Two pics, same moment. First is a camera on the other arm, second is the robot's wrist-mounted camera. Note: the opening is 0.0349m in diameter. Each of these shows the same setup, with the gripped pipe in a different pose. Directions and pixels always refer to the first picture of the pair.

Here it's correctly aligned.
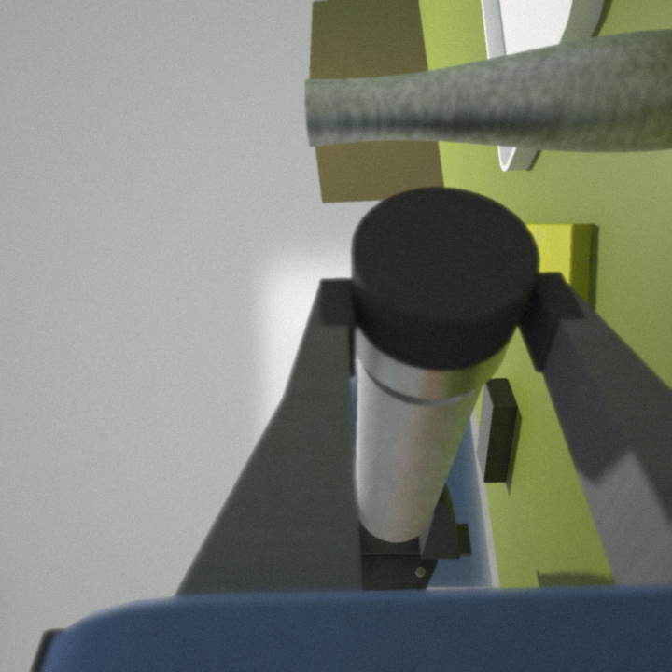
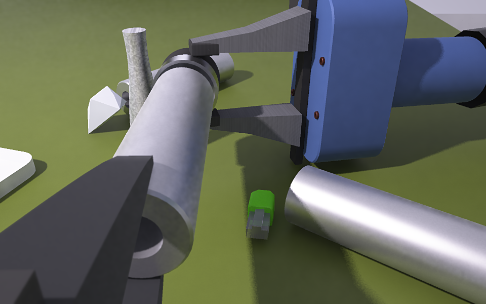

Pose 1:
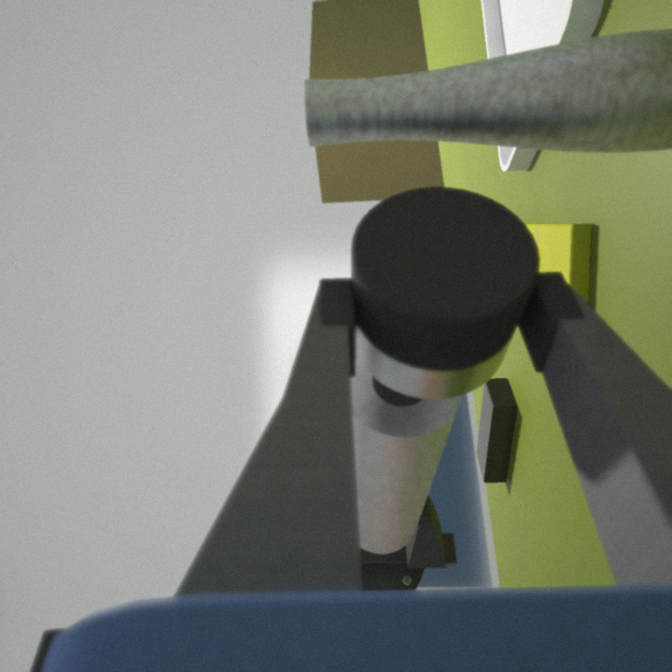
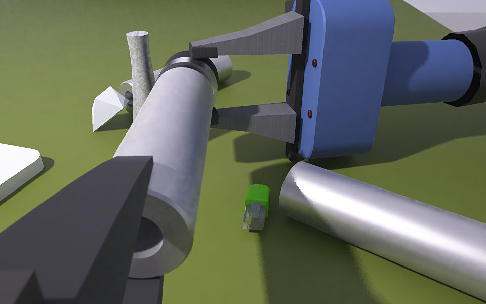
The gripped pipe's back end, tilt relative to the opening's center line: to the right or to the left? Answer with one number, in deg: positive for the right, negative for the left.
0
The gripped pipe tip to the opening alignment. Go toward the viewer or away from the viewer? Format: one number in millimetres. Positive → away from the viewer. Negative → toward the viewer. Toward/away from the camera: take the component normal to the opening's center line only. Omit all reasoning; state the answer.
2.6
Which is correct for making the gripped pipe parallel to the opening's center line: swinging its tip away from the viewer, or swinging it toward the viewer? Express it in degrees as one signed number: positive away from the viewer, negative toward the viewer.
0
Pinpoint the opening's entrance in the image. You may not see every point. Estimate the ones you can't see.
(427, 331)
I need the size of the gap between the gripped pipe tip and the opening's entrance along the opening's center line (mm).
22.0 mm
